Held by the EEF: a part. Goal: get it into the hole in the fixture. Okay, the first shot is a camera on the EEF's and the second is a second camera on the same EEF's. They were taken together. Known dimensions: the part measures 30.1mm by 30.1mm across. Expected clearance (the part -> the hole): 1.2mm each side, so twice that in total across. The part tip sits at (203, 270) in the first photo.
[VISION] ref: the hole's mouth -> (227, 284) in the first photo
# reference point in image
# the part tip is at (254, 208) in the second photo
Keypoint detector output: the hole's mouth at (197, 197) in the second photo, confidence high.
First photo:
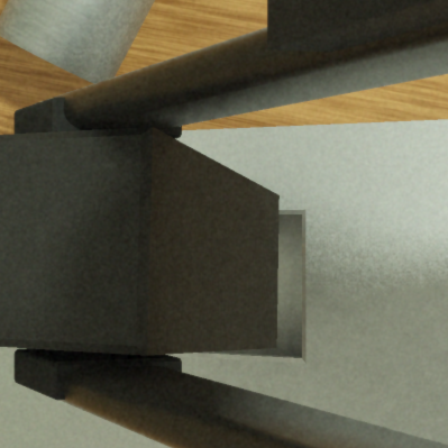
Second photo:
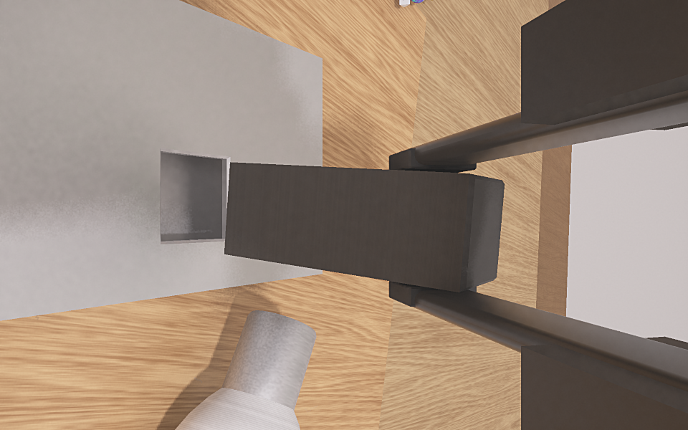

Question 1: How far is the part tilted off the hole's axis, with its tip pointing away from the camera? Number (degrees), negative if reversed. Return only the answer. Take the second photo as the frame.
-2
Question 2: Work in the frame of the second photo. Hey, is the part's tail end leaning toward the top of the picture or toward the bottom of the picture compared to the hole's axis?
down
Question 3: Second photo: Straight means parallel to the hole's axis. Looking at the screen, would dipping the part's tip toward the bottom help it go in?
Yes
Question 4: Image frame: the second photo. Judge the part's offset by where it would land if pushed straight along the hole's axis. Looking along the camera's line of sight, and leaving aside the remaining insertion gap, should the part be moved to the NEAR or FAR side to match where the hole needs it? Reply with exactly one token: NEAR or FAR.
FAR
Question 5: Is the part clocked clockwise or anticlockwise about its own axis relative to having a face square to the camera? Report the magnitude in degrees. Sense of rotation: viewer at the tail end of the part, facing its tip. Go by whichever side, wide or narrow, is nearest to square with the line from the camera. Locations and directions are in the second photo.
anticlockwise, 3°
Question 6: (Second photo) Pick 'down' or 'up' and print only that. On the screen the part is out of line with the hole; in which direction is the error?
down
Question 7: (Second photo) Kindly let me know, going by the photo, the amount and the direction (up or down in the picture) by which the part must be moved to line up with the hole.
Up, 4.4 mm
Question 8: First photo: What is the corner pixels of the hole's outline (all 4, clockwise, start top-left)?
(158, 214), (301, 214), (301, 358), (158, 351)
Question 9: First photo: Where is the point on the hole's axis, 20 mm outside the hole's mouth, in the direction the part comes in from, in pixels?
(208, 289)
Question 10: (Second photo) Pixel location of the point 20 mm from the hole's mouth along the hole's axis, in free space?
(235, 196)
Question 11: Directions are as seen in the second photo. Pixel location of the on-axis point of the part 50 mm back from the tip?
(381, 221)
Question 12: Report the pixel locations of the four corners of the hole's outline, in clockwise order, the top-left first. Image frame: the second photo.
(162, 150), (228, 158), (228, 238), (162, 241)
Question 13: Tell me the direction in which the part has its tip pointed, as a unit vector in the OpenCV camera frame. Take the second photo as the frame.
[-0.86, -0.09, 0.51]
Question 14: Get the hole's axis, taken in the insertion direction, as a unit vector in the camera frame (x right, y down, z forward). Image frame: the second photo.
[-0.83, 0.00, 0.55]
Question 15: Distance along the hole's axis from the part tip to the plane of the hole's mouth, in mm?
30.6 mm
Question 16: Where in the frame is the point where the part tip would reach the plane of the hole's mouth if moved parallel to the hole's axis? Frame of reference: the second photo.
(194, 209)
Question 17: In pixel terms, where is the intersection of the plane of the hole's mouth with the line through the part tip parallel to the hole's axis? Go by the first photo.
(233, 265)
